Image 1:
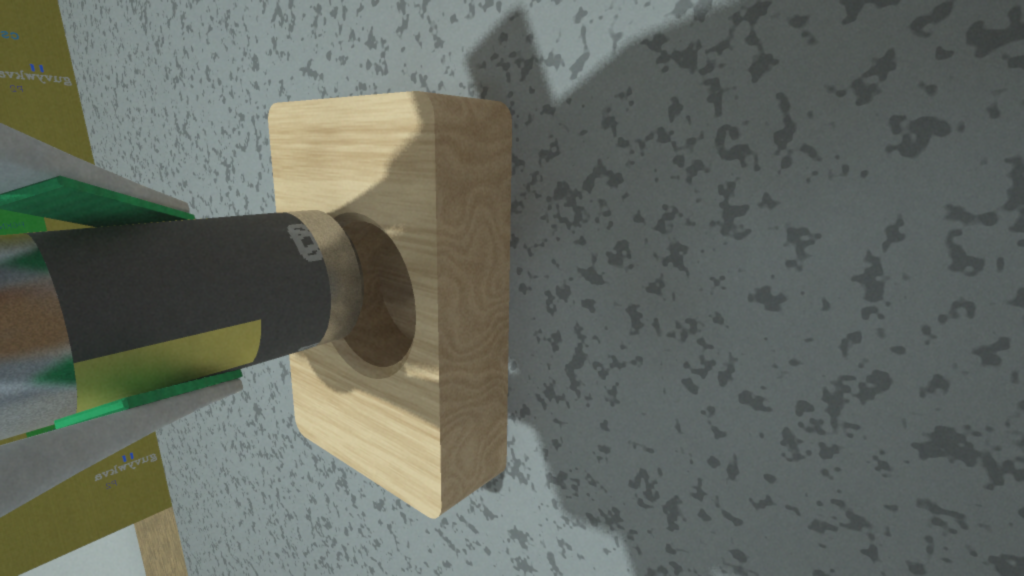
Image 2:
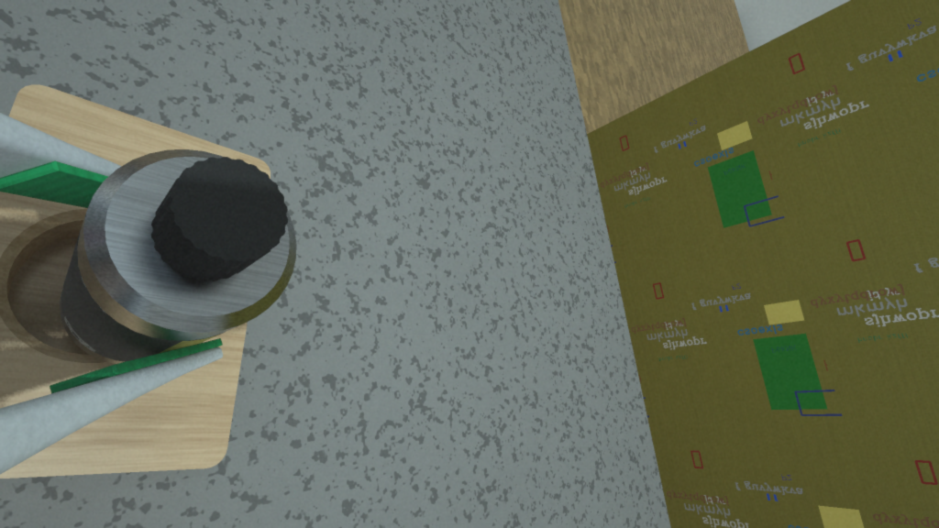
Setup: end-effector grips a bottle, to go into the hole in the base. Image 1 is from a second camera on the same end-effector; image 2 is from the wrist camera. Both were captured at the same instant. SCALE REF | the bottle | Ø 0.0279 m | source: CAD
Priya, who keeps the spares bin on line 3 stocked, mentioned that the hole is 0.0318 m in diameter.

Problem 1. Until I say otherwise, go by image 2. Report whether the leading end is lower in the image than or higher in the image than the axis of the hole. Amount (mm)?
Lower, 4.2 mm
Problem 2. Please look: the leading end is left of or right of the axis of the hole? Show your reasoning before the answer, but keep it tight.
Leading end at (138, 304), hole at (103, 283)
Gap along the axis ≈ 2.0 mm
Pushed straight in, it lands at (136, 305)
Its miss has a component of 38.1 px right
Scale that way ≈ 5.26 px/mm
Offset = 38.1 / 5.26 = 7.2 mm
So: Right
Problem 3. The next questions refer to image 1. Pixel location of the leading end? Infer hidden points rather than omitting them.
(330, 274)
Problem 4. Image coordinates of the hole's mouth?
(359, 297)
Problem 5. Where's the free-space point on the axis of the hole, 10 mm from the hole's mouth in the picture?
(316, 307)
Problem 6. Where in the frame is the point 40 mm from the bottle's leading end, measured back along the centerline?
(103, 317)
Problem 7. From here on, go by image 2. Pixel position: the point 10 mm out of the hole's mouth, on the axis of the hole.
(108, 273)
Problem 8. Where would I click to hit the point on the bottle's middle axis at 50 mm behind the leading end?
(192, 249)
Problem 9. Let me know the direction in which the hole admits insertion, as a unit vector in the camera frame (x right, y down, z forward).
[-0.66, 0.24, 0.71]
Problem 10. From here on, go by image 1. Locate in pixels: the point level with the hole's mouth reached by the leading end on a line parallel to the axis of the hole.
(338, 272)
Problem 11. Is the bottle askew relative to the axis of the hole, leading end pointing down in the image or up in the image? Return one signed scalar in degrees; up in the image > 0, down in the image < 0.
0
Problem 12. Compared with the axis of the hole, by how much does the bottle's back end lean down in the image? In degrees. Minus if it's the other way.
0
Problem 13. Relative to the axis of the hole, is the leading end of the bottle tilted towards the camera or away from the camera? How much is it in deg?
0°
